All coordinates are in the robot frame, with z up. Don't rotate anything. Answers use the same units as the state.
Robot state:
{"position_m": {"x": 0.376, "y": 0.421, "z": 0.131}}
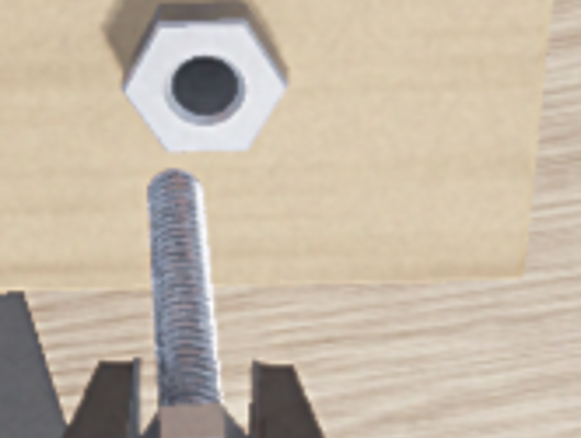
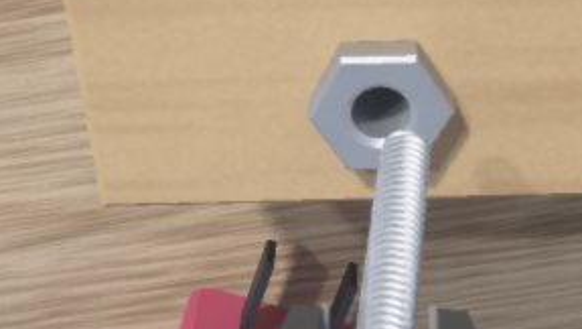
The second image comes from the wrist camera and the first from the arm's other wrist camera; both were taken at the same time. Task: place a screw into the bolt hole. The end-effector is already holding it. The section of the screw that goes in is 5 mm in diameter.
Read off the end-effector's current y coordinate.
0.421 m
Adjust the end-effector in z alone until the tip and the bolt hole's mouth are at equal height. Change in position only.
{"x": 0.000, "y": 0.000, "z": -0.012}
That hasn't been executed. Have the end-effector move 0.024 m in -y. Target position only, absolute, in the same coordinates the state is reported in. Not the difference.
{"x": 0.376, "y": 0.397, "z": 0.131}
